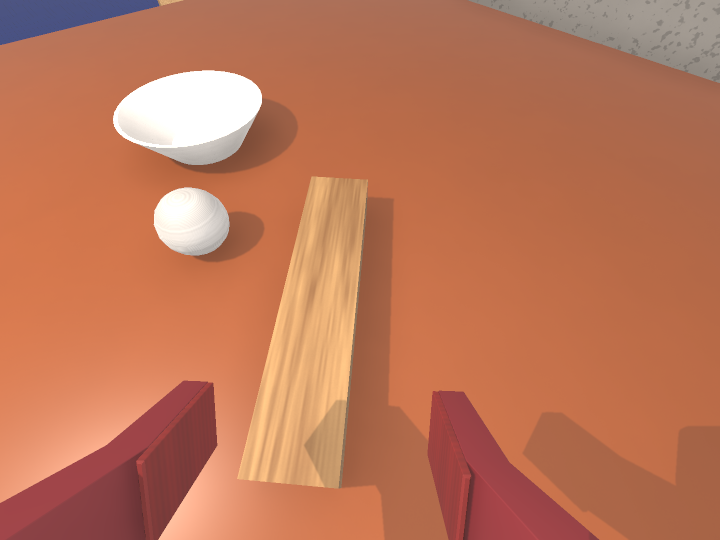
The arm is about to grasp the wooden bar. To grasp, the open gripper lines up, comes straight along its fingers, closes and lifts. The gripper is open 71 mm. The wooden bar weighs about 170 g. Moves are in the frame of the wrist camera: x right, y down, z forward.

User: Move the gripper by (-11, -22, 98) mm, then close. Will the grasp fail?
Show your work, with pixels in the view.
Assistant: Open fingertips: (268, 310) and (379, 314)
Their height above the table: 15 mm
Way in: clear.
The fingers overlap it by 34 mm from their tips.
Width at the pads: 45 mm
Once gripped, the pads press on it head-on.
Weight: about 170 g
Center of mass: (323, 299)
The pads can hold that.
Answer: No.
